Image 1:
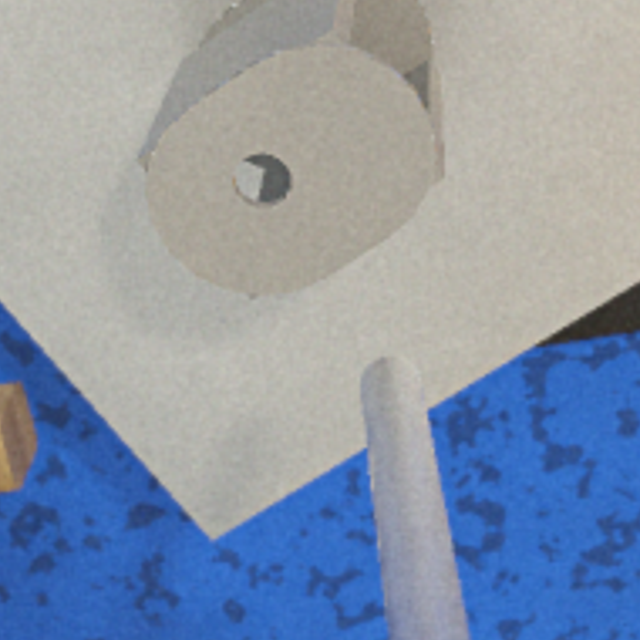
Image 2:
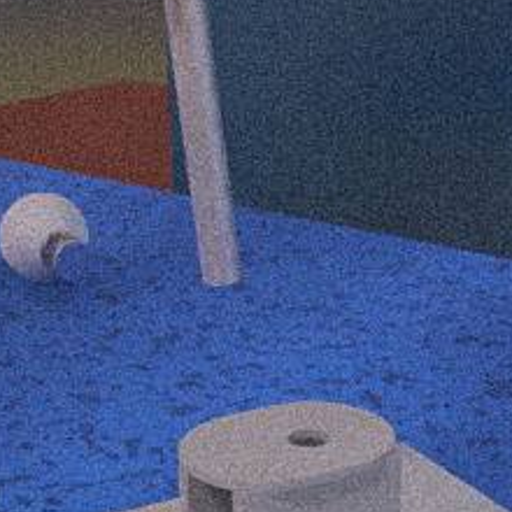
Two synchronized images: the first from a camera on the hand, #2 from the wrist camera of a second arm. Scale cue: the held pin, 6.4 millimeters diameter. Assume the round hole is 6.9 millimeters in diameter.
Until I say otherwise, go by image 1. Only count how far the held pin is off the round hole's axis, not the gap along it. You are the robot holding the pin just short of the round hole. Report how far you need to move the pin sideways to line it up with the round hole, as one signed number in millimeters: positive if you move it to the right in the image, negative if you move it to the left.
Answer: -16.8 mm

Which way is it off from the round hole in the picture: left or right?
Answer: Right

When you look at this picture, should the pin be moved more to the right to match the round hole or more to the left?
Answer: left

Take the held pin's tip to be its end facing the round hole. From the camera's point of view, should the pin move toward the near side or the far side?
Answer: Toward the near side.

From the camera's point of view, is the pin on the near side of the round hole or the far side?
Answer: The far side.

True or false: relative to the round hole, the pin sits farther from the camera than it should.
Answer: True

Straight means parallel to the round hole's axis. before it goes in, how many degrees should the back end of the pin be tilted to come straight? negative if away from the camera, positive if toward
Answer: -1.7°

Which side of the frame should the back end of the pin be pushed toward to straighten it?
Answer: Left

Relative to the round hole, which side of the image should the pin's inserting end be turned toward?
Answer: Right

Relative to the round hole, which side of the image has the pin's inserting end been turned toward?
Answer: Left
